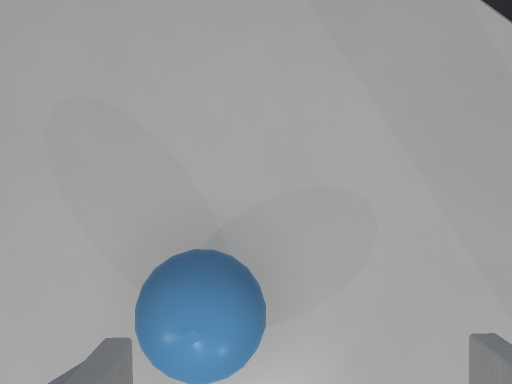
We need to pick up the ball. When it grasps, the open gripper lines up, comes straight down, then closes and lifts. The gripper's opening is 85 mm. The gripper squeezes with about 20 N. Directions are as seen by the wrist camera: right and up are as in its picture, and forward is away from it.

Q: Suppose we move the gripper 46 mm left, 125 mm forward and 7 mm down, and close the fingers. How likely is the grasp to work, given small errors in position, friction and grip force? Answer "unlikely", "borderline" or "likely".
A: likely

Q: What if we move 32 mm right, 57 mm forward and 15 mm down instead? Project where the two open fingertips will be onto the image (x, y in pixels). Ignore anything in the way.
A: [257, 352] and [484, 349]

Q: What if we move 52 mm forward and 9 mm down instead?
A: [170, 339] and [403, 337]
